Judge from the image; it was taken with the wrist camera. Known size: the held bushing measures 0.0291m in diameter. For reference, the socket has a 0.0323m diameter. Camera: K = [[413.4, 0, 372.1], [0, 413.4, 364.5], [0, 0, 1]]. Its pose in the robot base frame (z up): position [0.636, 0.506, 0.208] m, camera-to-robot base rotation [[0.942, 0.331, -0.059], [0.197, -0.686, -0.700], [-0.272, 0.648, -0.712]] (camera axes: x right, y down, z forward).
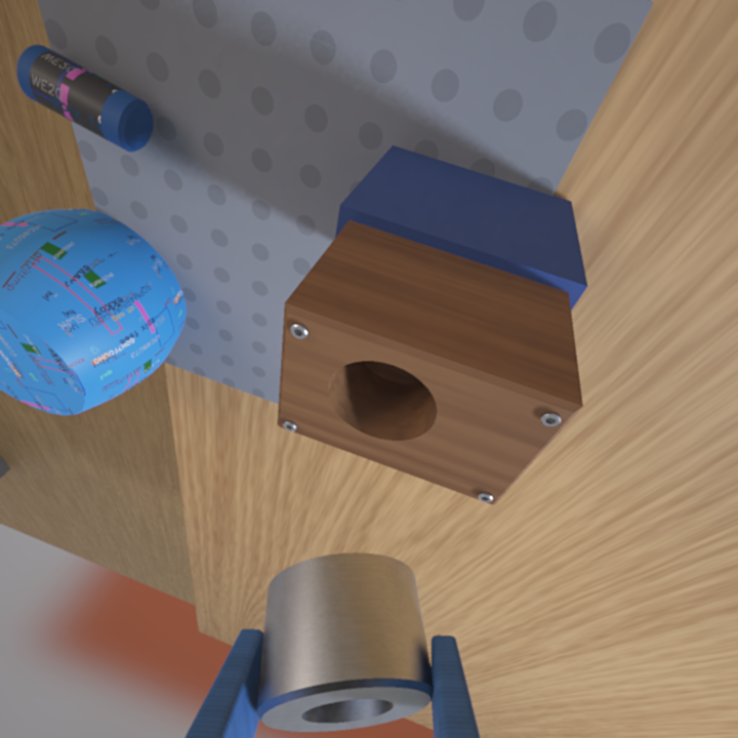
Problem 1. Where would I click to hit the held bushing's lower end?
x=342, y=588
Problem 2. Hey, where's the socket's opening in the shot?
x=380, y=403
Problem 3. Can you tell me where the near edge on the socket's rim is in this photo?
x=392, y=365
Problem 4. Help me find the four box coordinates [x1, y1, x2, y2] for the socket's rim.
[327, 360, 436, 440]
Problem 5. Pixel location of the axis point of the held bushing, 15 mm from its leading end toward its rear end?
x=346, y=680
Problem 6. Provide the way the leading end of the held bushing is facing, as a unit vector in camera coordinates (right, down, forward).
[-0.10, -0.64, 0.76]
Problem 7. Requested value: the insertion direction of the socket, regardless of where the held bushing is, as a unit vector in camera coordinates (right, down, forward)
[0.27, -0.65, 0.71]
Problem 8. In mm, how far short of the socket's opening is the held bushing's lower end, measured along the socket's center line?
49.7 mm
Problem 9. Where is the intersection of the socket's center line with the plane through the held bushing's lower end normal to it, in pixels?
x=316, y=580
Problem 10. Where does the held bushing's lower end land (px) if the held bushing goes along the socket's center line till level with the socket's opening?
x=399, y=407
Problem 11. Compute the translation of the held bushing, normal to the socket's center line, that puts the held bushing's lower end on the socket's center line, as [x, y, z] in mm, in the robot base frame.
[-5.3, -1.3, 0.0]
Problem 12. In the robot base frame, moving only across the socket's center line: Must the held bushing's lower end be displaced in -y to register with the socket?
yes
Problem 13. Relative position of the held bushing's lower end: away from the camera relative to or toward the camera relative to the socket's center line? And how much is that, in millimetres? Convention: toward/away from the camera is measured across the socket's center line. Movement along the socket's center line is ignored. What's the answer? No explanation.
toward, 1.3 mm
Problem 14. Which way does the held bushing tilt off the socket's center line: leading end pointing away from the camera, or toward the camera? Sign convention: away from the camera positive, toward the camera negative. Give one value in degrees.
7
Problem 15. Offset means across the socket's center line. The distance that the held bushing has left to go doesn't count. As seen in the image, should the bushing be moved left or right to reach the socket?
Left
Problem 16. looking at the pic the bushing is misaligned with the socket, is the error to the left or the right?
to the right
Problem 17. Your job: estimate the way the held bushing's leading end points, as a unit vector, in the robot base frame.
[-0.35, -0.12, -0.93]
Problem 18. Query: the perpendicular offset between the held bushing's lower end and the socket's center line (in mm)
5.5 mm
